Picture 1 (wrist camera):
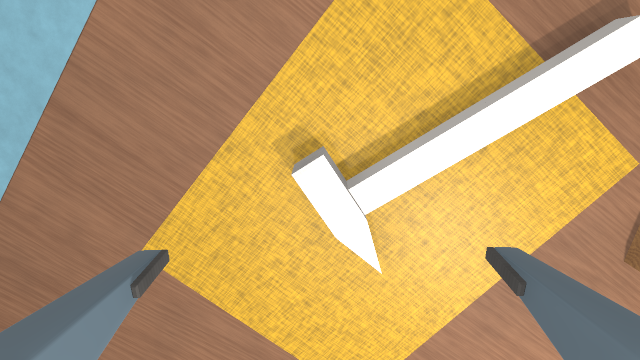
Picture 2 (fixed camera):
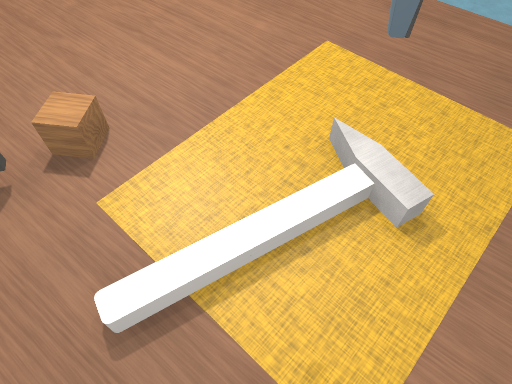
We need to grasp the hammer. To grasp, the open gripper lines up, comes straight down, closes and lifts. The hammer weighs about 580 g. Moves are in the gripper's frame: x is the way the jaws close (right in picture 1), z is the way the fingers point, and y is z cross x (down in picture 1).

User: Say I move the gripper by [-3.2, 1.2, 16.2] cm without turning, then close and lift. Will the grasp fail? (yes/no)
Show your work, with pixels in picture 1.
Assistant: Open fingertips: [221, 159] and [346, 157]
Their height above the table: 0.8 cm
Way in: clear.
The fingers overlap it by 2.0 cm from their tips.
They only catch its edge, so the first finger pushes it aside.
Answer: yes
